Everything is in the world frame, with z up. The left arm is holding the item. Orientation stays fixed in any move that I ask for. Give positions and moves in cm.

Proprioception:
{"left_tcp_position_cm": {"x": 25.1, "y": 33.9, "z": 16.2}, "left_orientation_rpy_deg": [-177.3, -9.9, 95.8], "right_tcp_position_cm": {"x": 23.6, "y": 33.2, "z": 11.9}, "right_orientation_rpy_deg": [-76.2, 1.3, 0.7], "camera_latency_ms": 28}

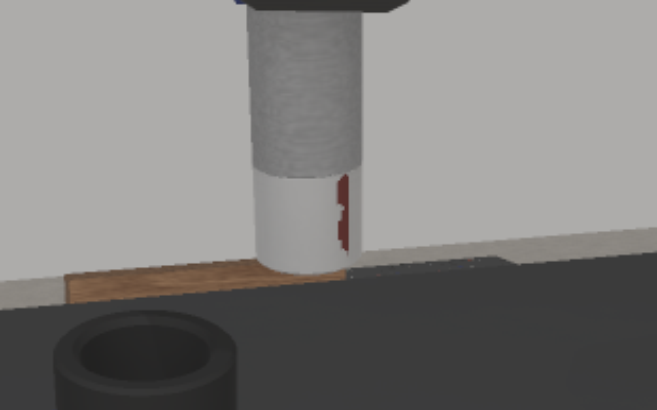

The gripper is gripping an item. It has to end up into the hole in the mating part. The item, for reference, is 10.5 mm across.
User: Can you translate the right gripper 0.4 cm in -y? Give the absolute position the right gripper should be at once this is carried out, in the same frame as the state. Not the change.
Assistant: {"x": 23.6, "y": 32.8, "z": 11.9}
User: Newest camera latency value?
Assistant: 28 ms
